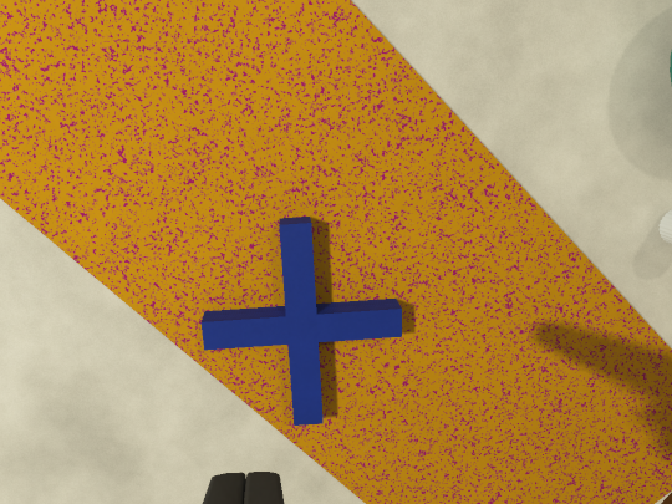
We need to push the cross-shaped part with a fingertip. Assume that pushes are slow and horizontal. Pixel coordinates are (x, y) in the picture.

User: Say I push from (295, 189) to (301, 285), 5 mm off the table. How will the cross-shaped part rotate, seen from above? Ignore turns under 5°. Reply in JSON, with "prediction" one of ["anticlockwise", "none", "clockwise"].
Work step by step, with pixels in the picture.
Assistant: In the picture, it goes mostly down.
The center of mass is at (301, 323).
The push's line passes through the center of mass.
Pushing down, through the center of mass, slides it with almost no turn.
Answer: {"prediction": "none"}
